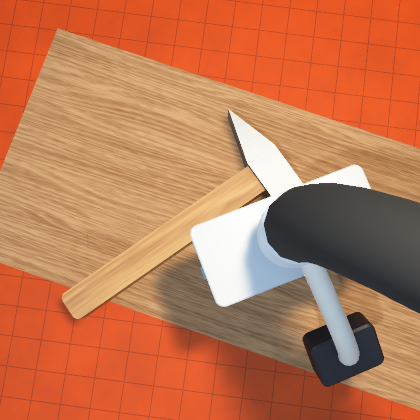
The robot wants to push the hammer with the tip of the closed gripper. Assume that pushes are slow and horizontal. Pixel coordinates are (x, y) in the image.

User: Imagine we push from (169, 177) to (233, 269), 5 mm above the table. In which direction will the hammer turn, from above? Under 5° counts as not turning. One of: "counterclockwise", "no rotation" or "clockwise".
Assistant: counterclockwise
